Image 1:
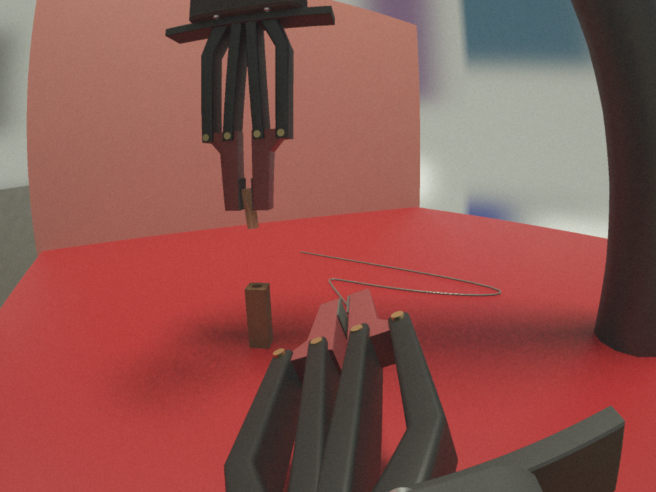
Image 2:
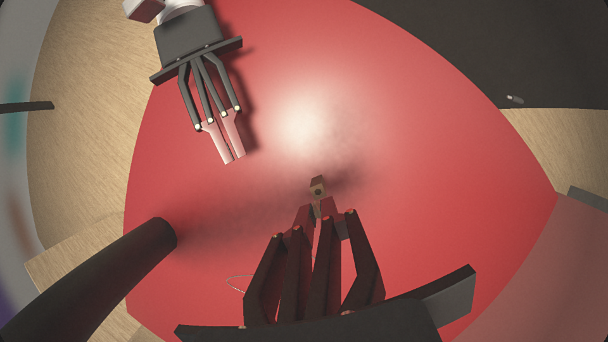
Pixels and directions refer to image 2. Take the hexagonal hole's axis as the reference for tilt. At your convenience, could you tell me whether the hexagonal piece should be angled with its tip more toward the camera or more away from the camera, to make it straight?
Toward
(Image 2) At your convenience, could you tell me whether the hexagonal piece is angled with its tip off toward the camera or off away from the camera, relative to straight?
Away
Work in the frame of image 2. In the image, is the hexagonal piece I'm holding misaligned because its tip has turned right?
No
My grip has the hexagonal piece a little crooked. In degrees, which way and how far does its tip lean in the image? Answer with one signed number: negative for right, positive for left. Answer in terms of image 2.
6°
